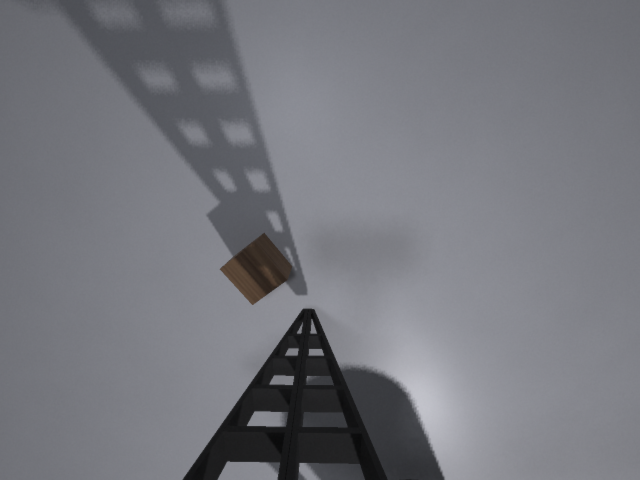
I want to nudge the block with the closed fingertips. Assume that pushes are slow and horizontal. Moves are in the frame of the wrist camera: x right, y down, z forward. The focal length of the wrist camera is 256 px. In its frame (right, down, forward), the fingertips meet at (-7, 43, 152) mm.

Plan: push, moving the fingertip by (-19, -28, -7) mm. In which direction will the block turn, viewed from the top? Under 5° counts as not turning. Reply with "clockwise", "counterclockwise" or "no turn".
counterclockwise
